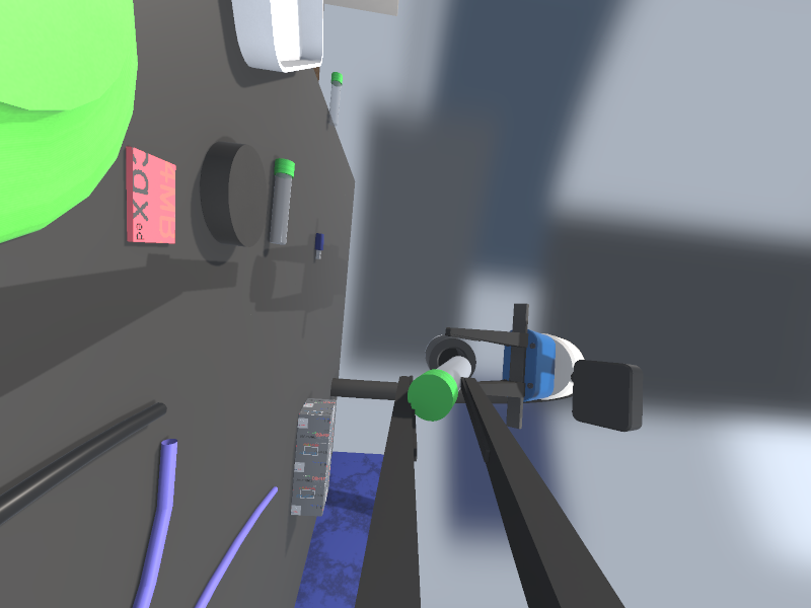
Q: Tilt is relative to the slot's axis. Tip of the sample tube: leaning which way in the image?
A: Right
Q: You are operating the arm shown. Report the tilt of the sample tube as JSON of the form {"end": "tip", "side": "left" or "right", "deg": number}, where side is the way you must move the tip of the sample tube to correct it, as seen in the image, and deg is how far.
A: {"end": "tip", "side": "left", "deg": 18}
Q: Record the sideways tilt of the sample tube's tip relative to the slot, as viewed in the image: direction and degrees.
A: Right, 18°
